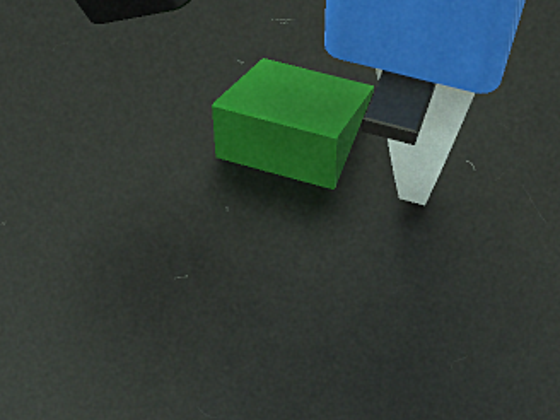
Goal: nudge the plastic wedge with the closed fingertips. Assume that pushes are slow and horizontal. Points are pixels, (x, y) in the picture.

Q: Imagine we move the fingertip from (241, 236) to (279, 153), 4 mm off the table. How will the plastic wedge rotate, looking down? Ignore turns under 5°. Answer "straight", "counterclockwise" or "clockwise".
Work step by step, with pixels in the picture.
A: In the picture, it goes mostly up.
The center of mass is at (291, 119). Projected to the push's height, it's at (291, 129).
The push's line passes through the center of mass.
Pushing up, through the center of mass, slides it with almost no turn.
Answer: straight
